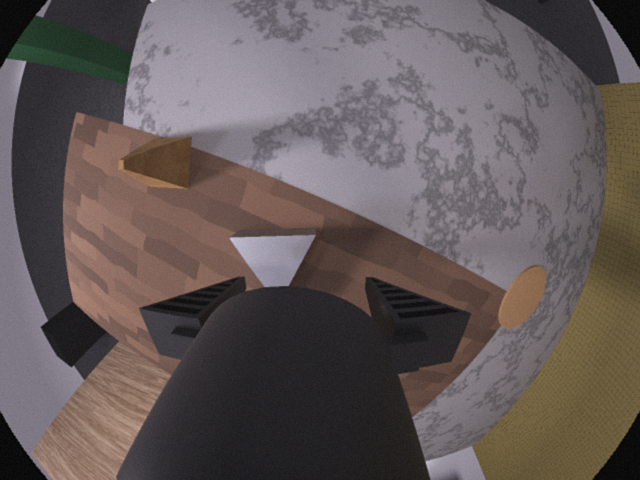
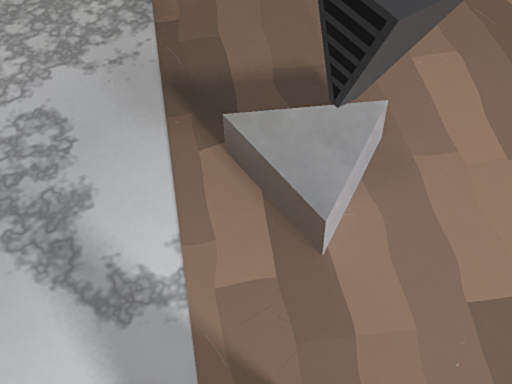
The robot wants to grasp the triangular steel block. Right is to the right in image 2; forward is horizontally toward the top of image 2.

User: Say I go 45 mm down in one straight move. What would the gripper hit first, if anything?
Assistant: The triangular steel block
